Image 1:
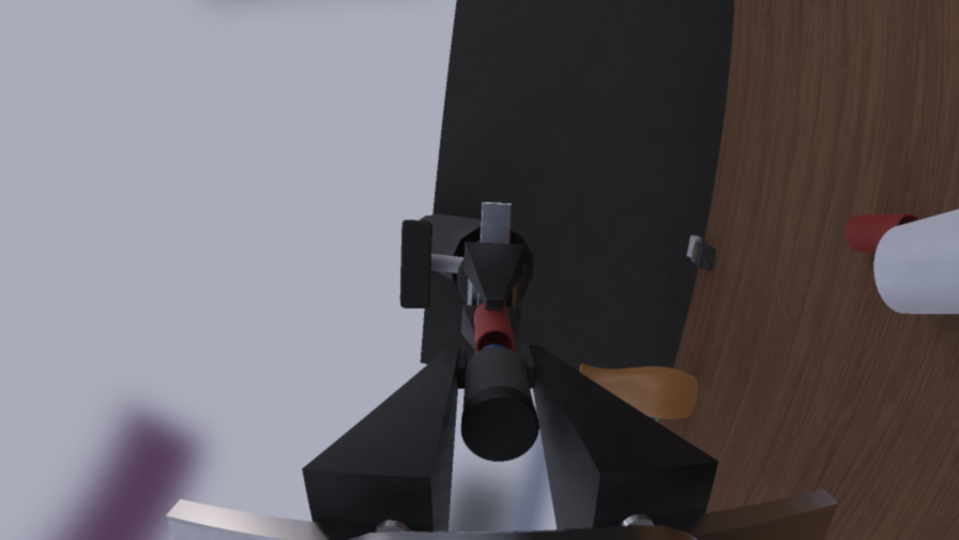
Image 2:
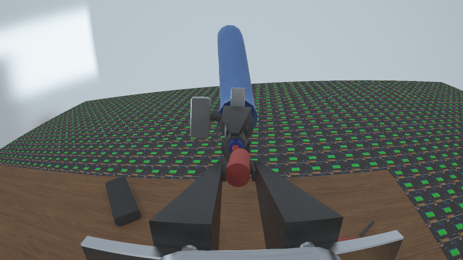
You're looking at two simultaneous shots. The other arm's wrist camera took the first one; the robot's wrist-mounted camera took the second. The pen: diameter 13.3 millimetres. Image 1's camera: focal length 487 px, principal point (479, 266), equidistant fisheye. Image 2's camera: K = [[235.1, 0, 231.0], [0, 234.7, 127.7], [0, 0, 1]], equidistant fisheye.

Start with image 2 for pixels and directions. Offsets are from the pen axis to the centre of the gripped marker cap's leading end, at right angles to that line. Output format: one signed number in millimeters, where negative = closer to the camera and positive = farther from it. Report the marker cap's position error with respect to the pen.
1.2

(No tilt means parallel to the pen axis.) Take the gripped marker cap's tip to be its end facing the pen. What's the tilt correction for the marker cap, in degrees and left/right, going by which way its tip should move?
2° left

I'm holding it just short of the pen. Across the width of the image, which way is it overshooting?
To the right.

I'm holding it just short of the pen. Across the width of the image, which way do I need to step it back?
To the left.
